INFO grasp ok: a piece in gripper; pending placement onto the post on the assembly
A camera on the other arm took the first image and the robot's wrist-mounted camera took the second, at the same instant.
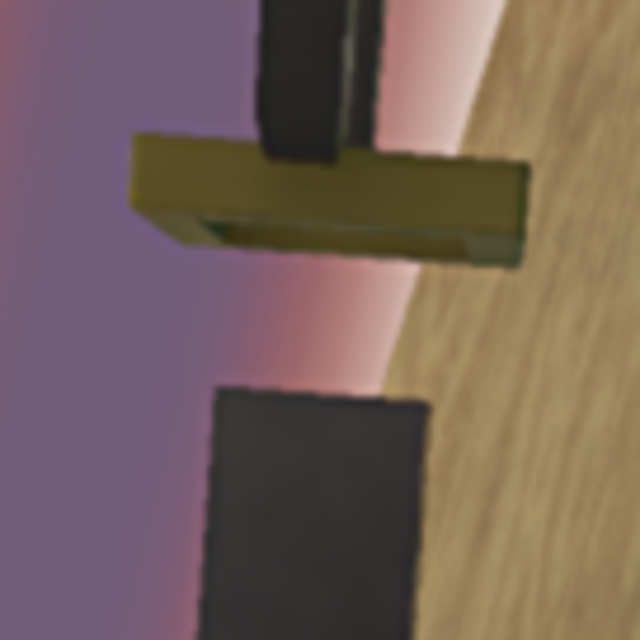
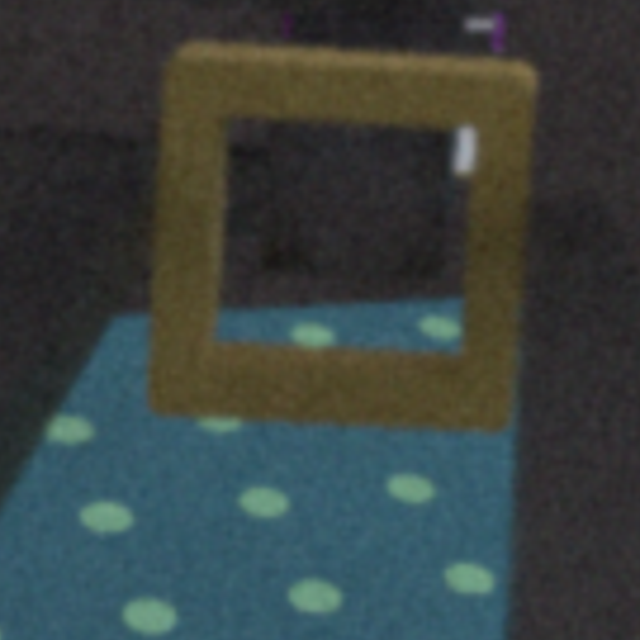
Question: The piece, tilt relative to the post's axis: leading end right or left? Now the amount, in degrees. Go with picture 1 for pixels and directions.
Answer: 0.1° right
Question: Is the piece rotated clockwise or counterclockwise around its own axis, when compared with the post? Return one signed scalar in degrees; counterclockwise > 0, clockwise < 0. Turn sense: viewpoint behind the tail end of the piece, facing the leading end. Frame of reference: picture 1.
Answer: 0.0
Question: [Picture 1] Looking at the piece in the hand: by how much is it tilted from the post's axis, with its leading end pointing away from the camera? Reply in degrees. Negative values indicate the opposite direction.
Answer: 0.5
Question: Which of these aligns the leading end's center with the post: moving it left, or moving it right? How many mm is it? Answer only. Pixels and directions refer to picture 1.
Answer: 0.0 mm
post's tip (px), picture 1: (328, 396)
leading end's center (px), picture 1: (339, 242)
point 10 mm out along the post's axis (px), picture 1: (340, 221)
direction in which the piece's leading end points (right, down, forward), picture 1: [-0.07, 1.00, -0.02]
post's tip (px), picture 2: (355, 187)
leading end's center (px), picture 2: (346, 226)
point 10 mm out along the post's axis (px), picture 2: (342, 231)
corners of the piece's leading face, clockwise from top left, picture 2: (177, 40), (536, 61), (512, 409), (157, 391)
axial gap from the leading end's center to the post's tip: 8.8 mm
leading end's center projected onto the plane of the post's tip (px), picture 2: (357, 187)
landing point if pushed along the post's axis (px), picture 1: (328, 396)
